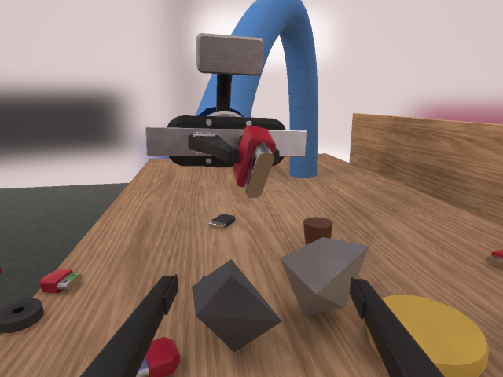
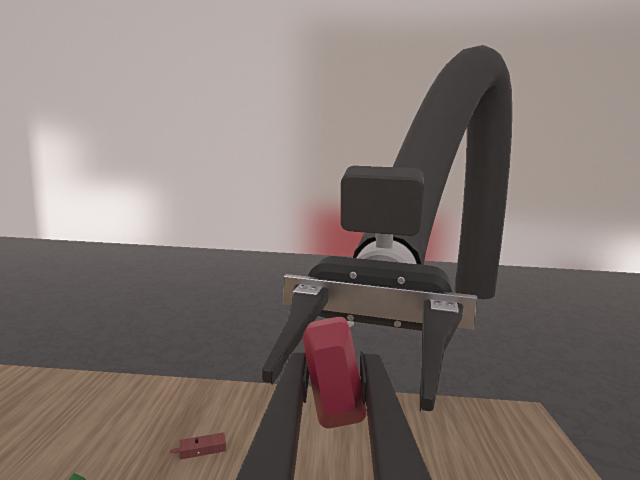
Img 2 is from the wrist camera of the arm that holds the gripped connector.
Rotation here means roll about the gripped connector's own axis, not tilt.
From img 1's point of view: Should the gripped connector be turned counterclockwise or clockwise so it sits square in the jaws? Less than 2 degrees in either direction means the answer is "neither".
counterclockwise
